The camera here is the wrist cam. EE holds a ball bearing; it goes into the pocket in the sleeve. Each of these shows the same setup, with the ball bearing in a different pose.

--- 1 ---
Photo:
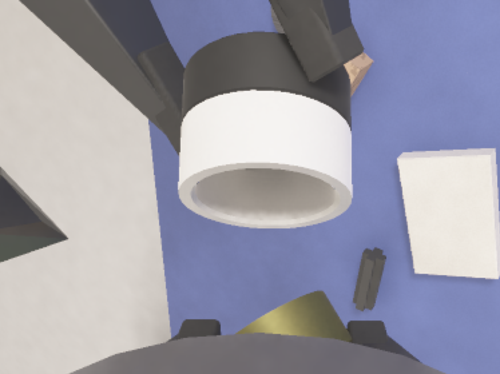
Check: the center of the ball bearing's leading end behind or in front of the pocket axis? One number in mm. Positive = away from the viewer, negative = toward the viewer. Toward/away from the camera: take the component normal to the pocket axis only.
10

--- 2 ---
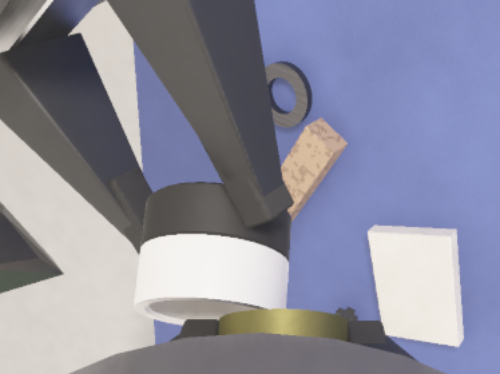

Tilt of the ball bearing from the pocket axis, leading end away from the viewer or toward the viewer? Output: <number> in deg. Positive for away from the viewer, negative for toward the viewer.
0

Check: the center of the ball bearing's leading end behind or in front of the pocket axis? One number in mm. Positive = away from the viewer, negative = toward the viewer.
-11

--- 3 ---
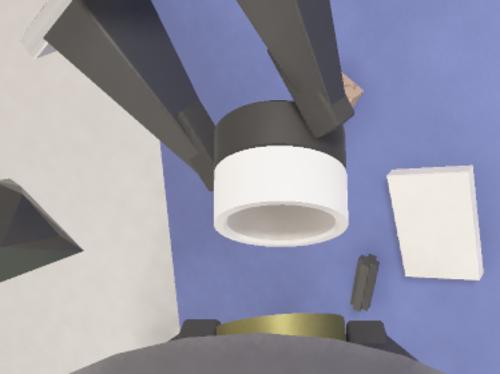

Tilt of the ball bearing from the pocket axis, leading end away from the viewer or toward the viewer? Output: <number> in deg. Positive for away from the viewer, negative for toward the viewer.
-2

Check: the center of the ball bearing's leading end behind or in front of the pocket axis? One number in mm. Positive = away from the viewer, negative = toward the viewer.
-19

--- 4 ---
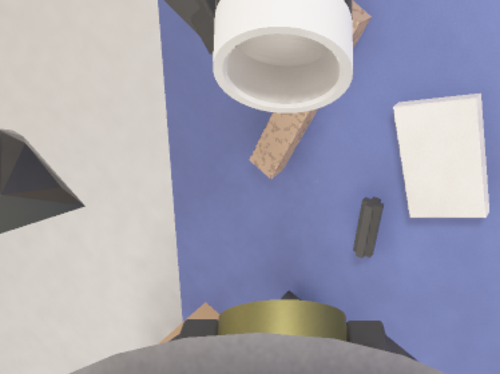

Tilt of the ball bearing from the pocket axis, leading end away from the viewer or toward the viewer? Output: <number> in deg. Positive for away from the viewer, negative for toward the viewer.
6

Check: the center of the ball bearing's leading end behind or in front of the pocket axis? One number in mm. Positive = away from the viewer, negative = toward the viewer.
-7

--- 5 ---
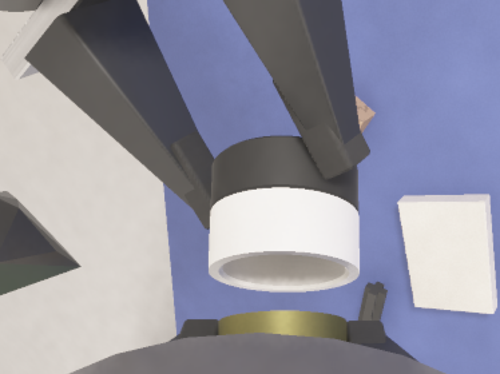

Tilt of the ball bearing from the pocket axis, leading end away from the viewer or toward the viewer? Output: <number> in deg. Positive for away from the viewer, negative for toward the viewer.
-1

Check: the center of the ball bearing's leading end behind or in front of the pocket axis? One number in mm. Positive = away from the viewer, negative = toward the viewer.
-6

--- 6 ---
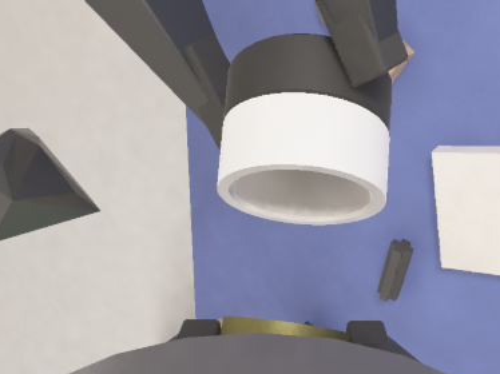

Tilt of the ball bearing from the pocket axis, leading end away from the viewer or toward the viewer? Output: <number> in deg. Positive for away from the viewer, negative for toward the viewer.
-4

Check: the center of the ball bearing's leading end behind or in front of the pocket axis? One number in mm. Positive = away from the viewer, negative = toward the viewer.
7

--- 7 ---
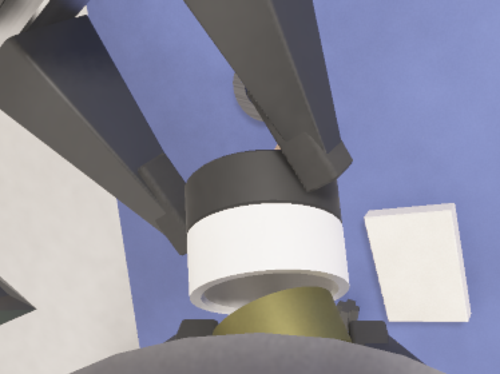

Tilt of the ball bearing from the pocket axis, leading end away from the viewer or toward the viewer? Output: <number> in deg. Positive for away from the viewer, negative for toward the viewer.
7

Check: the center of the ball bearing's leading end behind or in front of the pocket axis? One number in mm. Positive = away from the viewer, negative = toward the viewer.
0

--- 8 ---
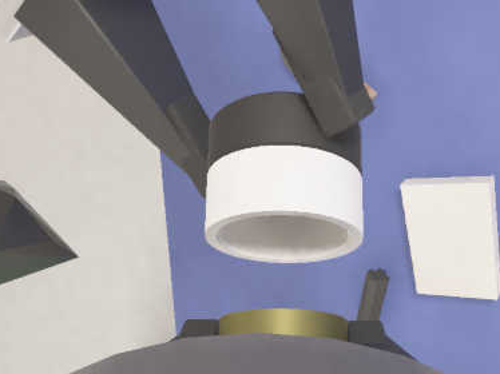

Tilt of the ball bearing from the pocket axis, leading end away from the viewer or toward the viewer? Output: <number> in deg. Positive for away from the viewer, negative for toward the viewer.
0

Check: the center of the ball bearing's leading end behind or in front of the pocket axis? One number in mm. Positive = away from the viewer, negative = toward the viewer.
0
